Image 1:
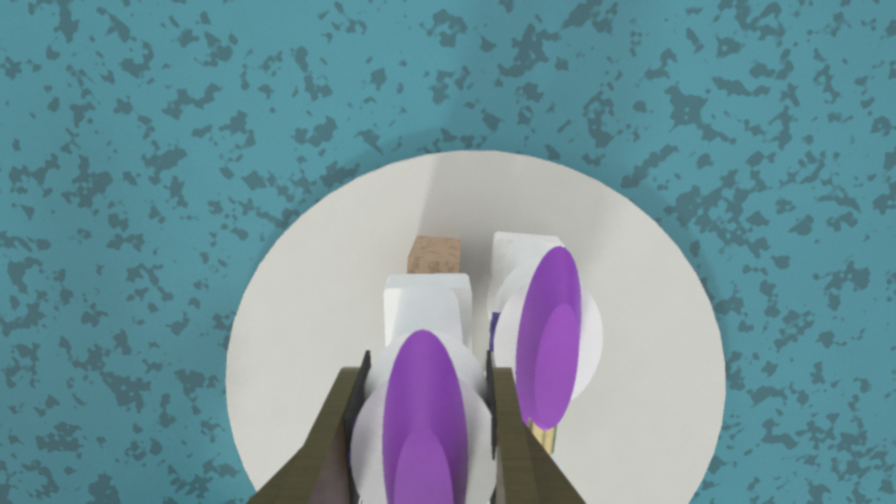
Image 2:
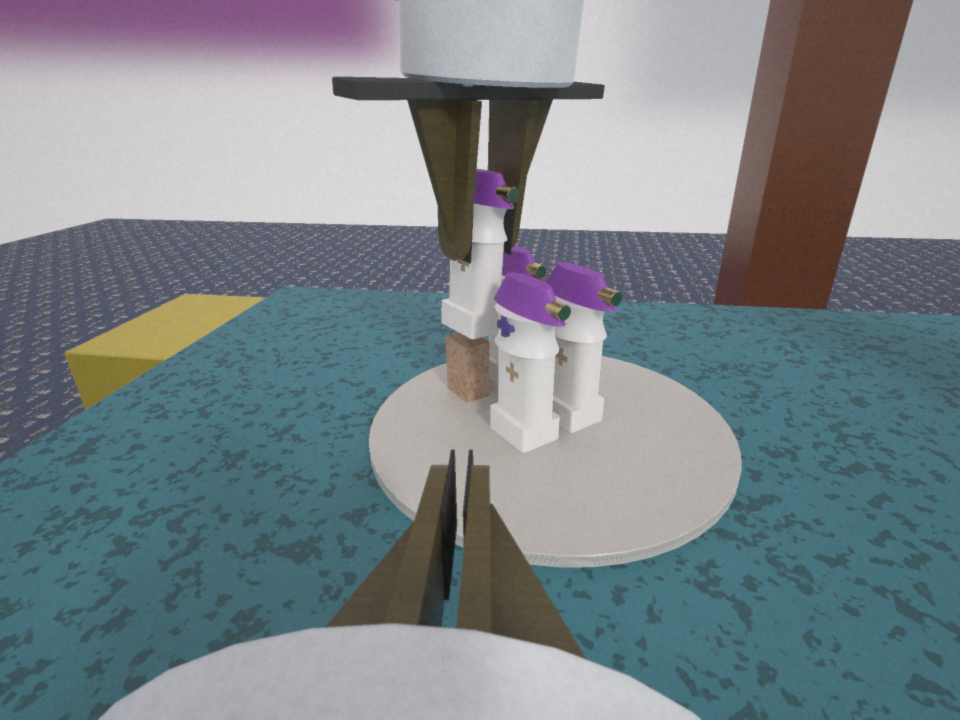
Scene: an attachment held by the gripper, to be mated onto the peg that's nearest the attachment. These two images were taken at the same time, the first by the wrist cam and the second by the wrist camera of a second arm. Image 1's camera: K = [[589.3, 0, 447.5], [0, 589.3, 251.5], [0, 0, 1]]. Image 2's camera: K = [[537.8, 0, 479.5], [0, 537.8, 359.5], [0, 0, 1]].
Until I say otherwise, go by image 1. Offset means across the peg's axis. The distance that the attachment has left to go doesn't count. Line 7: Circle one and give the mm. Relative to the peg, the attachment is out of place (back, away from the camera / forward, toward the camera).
Back, away from the camera, 5 mm
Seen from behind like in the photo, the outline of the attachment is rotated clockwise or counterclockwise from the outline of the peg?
counterclockwise
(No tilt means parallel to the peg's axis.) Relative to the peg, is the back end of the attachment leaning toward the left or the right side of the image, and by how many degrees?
Toward the right side, 3.1 degrees
